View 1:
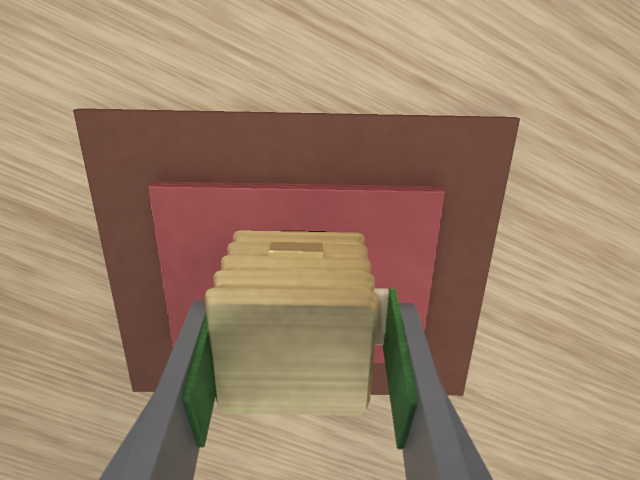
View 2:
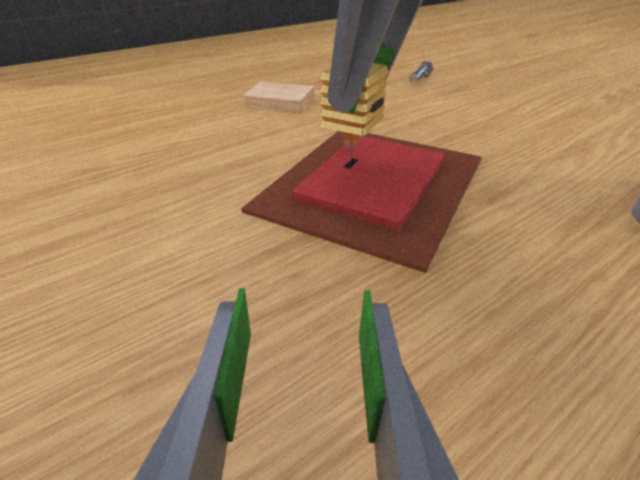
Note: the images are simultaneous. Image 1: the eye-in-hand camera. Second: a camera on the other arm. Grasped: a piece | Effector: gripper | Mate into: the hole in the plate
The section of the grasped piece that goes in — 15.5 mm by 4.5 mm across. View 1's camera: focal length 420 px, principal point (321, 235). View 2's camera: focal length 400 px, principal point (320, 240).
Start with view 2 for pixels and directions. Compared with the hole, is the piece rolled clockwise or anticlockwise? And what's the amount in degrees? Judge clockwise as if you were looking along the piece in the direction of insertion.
0.0°
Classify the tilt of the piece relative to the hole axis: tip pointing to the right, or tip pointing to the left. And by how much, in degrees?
right, 0.1°
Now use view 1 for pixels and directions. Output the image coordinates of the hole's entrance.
(304, 238)
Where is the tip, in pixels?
(302, 250)
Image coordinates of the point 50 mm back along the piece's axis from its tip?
(292, 349)
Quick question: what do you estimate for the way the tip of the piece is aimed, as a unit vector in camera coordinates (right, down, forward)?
[0.00, -0.40, 0.91]
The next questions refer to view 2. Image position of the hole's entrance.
(351, 163)
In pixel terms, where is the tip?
(351, 151)
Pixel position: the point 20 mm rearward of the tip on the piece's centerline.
(352, 123)
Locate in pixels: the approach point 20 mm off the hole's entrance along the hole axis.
(352, 136)
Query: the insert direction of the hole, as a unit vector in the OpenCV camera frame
[0.00, 0.79, 0.62]
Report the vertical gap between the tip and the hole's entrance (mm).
9.7 mm
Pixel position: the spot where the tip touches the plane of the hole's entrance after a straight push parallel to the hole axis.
(350, 163)
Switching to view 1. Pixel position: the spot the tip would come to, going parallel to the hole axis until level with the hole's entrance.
(303, 238)
